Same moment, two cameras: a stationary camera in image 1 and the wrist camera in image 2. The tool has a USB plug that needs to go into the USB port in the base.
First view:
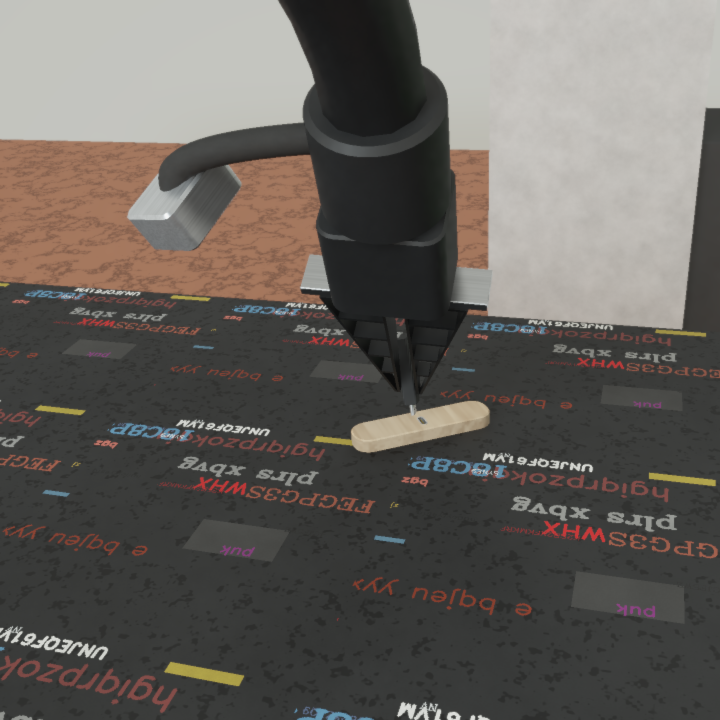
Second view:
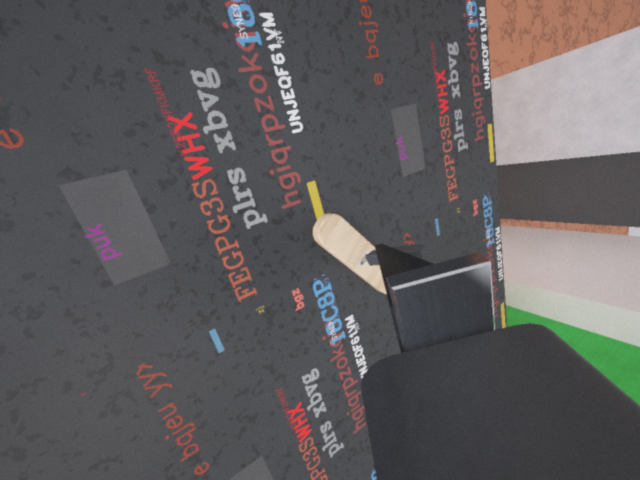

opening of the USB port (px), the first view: (422, 420)
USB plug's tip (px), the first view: (413, 413)
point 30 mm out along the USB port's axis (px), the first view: (421, 377)
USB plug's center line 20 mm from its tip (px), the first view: (408, 382)
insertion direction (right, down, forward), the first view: [0.05, 0.90, 0.43]
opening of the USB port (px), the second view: (364, 259)
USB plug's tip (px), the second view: (364, 258)
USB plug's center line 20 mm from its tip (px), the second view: (386, 256)
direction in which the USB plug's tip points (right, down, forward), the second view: [-0.60, 0.10, 0.79]
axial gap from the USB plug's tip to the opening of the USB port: 7 mm
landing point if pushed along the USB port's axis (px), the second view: (358, 256)
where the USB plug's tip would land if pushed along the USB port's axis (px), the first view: (414, 423)
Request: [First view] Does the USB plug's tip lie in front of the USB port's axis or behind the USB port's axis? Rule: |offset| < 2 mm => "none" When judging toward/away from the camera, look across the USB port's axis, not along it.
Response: in front
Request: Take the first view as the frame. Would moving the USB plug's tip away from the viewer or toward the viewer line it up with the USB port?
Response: away
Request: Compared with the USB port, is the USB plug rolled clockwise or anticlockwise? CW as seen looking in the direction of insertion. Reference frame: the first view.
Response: clockwise
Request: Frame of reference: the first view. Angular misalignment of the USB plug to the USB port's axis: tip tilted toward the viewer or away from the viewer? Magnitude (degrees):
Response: toward, 14 deg
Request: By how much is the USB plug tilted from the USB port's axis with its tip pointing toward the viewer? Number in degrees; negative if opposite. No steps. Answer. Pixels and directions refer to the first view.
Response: 14
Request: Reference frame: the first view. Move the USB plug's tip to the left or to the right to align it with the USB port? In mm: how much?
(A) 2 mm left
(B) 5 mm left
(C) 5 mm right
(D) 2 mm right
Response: C
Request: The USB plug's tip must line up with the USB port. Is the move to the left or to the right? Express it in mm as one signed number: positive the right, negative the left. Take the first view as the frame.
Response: 5
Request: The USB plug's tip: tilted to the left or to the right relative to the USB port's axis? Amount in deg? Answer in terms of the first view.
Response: right, 7 deg
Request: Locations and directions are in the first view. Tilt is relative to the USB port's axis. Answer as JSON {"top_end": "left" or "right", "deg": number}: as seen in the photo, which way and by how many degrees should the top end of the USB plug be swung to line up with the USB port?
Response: {"top_end": "right", "deg": 7}
